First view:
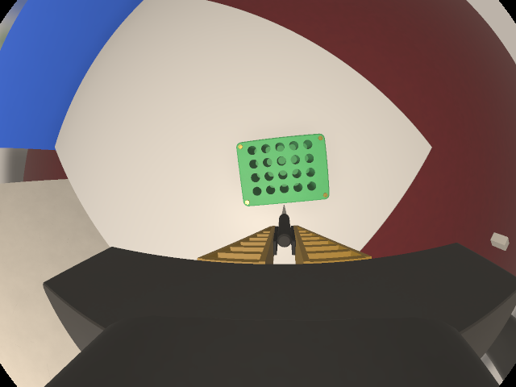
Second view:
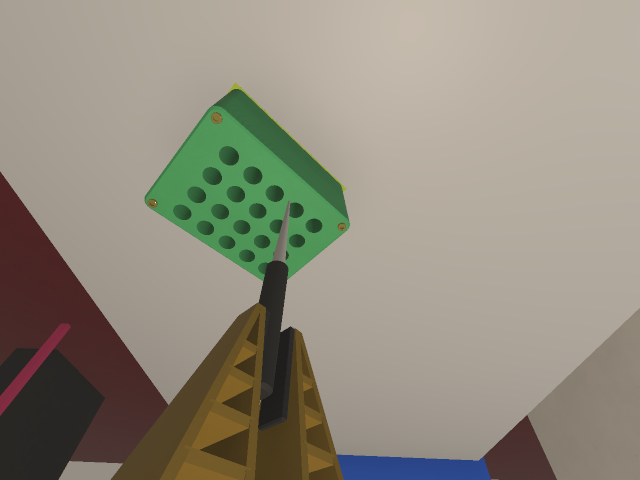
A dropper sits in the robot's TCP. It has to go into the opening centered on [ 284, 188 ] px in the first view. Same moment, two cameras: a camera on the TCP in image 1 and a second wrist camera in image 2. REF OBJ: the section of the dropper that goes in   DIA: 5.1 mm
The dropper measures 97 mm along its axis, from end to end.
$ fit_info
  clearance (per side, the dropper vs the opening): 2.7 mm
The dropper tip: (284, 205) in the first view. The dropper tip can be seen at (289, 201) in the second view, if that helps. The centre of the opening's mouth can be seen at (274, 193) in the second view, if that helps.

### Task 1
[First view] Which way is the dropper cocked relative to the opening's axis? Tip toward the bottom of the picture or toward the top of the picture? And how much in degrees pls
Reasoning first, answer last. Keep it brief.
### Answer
Tip at (284, 205)
50 mm back along its center line: (284, 218)
If it were straight, that would be at (283, 220)
The difference has a component of 2.5 px toward the top of the picture
At about 1.22 px/mm, that's 2.5 / 1.22 = 2.0 mm
Its tail end leans asin(2.0 / 50) = 2° that way, so its tip points toward the bottom of the picture
Answer: 2° down
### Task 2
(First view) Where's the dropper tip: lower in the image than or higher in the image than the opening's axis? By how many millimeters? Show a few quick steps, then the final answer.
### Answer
Tip at (284, 205), opening at (284, 188)
Gap along the axis ≈ 26.1 mm
Pushed straight in, it lands at (284, 199)
Its miss has a component of 11.1 px toward the bottom of the picture
Scale that way ≈ 0.85 px/mm
Offset = 11.1 / 0.85 = 13.1 mm
Answer: 13.1 mm lower
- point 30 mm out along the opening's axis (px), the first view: (284, 193)
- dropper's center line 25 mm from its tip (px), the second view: (284, 229)
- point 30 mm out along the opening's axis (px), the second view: (269, 219)
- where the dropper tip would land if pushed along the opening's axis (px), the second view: (291, 180)
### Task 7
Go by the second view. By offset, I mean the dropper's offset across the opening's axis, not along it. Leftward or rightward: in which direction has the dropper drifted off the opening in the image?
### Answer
Rightward
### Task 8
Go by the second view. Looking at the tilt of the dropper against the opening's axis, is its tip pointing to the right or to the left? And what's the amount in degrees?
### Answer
2° right
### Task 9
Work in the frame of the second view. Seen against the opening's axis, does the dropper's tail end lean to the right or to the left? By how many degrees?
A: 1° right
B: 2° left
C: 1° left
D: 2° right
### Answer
B
